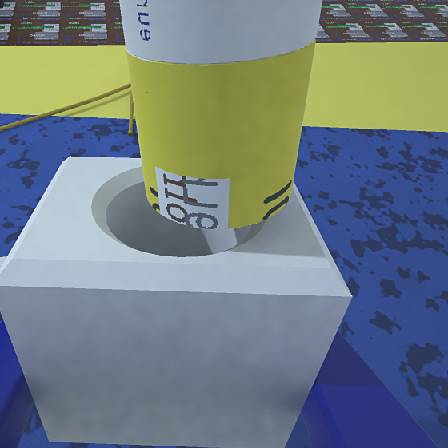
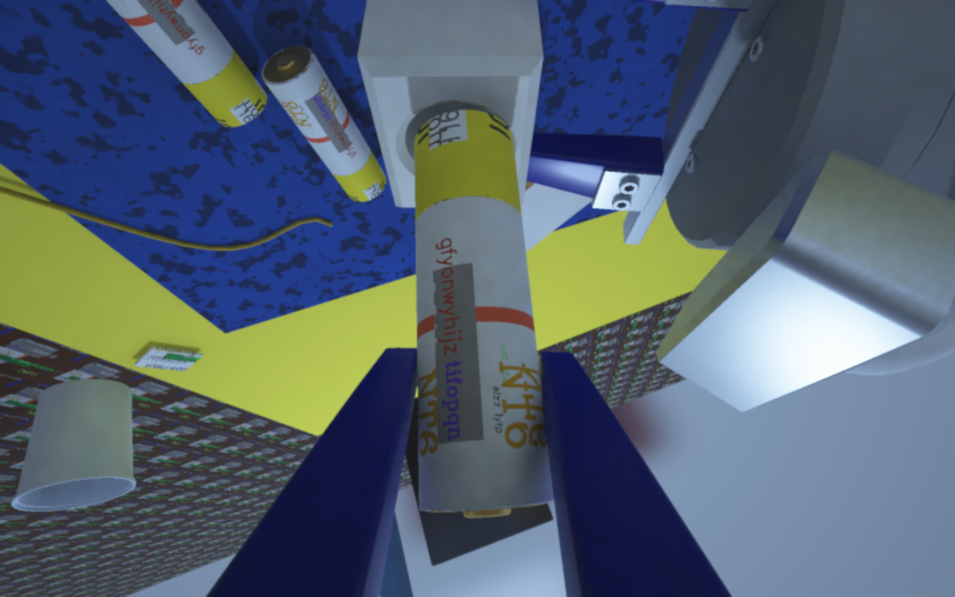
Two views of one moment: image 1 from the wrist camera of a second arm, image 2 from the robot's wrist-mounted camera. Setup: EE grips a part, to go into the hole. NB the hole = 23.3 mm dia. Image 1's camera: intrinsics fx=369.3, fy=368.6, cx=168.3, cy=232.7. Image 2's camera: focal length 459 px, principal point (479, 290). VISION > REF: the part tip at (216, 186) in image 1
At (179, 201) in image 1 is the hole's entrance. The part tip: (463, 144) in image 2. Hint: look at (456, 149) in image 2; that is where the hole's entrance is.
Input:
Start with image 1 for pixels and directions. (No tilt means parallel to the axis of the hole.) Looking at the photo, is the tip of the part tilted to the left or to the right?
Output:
To the right.

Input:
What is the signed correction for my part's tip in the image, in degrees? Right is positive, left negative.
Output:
-5.1°

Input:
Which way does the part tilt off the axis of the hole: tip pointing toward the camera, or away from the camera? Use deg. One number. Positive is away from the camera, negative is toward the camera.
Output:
3.4

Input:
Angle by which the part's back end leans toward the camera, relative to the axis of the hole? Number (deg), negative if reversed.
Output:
3.4

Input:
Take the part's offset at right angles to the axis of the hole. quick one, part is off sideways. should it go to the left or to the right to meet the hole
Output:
to the left

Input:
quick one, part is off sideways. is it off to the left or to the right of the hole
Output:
to the right

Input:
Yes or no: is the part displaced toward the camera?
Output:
Yes

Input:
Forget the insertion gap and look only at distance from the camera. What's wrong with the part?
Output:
Too close to the camera.
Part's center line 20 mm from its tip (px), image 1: (218, 36)
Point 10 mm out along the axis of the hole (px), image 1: (181, 140)
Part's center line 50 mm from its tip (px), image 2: (478, 378)
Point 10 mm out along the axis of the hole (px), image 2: (455, 184)
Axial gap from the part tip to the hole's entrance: 4 mm
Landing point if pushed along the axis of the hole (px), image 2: (464, 131)
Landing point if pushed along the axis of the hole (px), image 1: (214, 208)
